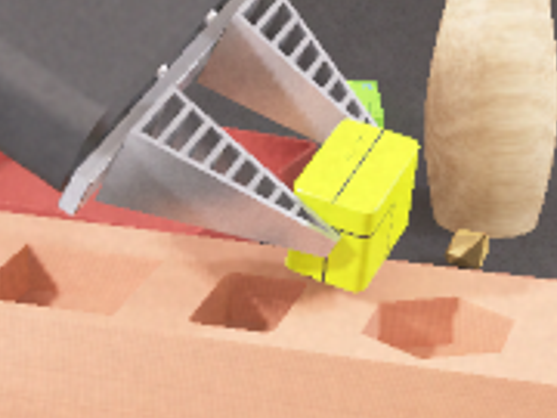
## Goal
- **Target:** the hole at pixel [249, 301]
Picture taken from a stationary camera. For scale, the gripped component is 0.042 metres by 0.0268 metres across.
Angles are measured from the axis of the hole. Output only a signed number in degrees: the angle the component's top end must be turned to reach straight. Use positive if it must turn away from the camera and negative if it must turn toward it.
18
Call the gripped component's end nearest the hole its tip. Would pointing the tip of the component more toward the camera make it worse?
No
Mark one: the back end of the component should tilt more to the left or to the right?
left
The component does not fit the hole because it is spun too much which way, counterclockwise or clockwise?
clockwise
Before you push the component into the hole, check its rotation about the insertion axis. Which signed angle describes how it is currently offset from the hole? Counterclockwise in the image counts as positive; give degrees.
-7°
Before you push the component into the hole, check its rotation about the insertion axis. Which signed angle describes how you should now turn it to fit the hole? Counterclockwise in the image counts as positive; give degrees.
+7°
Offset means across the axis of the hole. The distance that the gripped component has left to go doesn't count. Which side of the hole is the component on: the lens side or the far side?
the far side
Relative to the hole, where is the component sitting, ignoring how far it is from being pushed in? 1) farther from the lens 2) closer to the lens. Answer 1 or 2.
1
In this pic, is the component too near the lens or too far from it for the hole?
Too far
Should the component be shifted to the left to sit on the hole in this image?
Yes
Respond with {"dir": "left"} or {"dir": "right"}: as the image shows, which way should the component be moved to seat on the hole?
{"dir": "left"}
